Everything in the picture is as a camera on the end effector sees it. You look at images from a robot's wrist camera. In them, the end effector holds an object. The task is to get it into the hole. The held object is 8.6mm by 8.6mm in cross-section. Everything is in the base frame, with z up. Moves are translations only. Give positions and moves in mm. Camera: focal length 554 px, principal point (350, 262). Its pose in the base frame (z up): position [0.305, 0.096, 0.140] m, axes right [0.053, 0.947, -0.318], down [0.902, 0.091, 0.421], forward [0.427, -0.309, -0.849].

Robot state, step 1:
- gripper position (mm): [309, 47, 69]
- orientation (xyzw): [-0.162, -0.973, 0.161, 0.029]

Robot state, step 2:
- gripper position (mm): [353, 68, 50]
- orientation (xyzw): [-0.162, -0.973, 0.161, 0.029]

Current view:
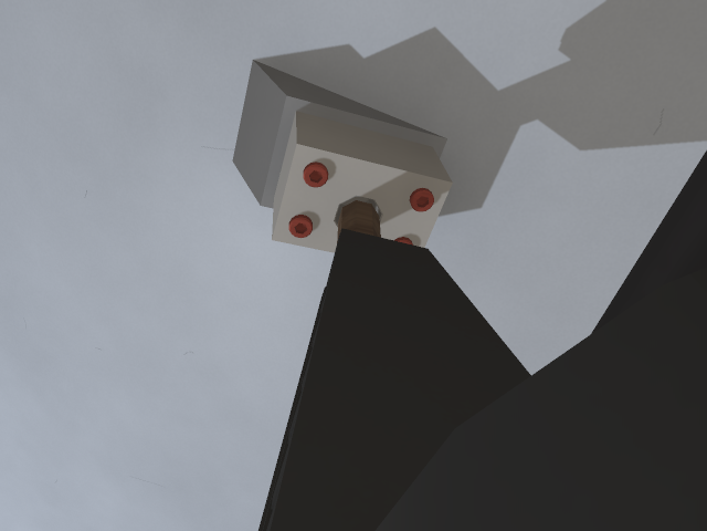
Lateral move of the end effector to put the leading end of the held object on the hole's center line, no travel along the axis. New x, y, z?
[353, 68, 50]
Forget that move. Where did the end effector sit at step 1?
[309, 47, 69]
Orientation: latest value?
[-0.162, -0.973, 0.161, 0.029]
